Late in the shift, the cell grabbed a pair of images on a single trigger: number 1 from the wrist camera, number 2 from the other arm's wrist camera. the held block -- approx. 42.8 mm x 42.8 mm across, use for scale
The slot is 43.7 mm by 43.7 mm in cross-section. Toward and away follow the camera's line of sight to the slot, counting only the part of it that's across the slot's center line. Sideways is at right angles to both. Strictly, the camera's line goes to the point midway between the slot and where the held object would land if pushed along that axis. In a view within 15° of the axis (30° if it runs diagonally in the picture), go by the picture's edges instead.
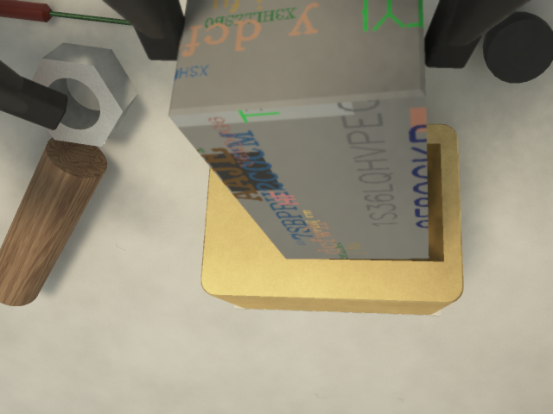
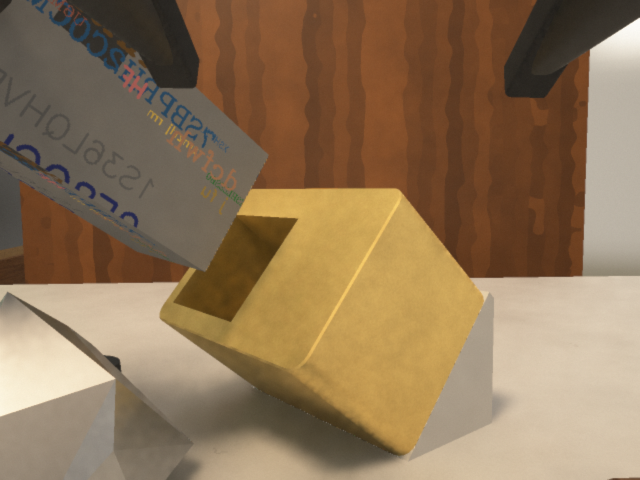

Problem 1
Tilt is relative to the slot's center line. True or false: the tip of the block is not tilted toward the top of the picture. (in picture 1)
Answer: True
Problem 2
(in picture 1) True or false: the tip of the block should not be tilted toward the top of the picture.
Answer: False
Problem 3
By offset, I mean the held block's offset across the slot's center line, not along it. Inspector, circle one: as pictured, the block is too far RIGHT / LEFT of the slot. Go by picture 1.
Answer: Left
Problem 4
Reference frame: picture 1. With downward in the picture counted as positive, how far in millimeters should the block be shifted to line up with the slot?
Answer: -4.8 mm
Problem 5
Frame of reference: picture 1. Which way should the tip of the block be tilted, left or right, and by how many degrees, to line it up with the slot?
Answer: Left, 6.1 degrees
